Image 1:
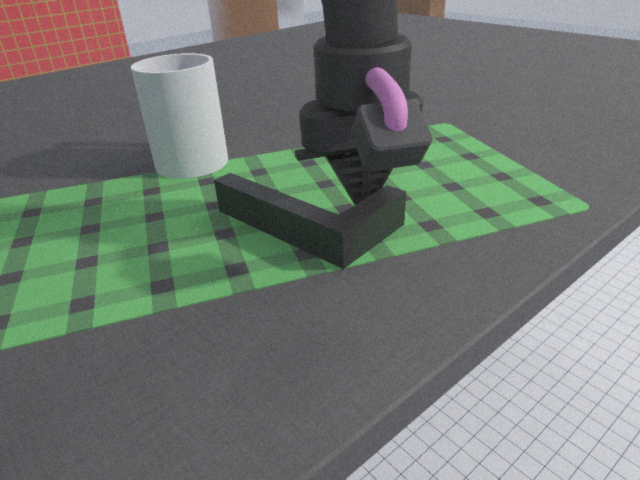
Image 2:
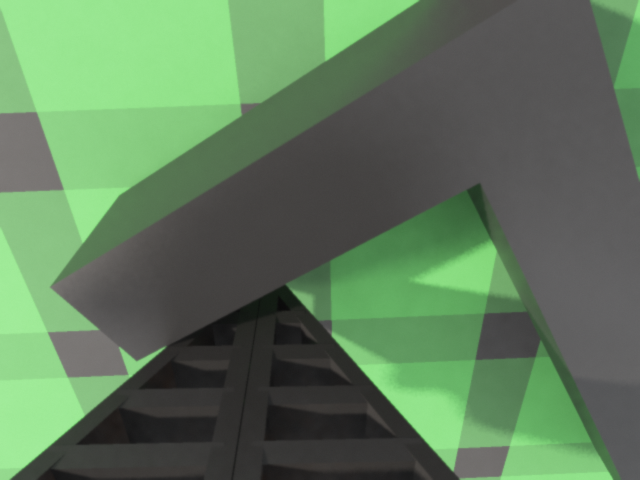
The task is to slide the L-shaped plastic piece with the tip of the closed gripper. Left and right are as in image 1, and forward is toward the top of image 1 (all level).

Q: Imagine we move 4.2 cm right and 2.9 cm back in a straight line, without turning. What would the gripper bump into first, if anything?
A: The L-shaped plastic piece
